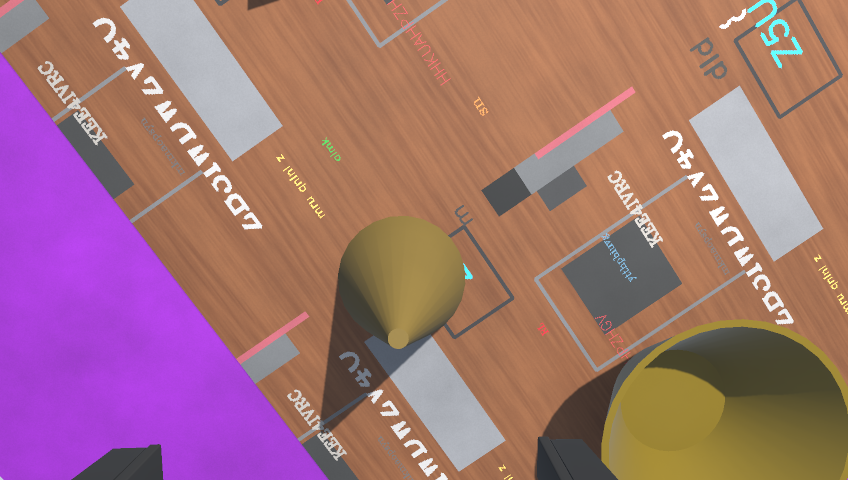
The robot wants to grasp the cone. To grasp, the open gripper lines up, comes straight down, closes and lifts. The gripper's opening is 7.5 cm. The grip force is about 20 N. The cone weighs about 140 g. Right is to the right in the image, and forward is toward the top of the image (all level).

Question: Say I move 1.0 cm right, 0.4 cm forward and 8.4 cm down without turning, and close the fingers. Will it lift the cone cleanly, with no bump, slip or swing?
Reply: Yes

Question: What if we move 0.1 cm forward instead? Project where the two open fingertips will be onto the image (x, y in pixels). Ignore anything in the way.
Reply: [163, 461] and [536, 453]

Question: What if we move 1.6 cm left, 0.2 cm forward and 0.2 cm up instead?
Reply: [74, 459] and [461, 451]

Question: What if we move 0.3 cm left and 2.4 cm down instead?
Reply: [198, 409] and [499, 404]
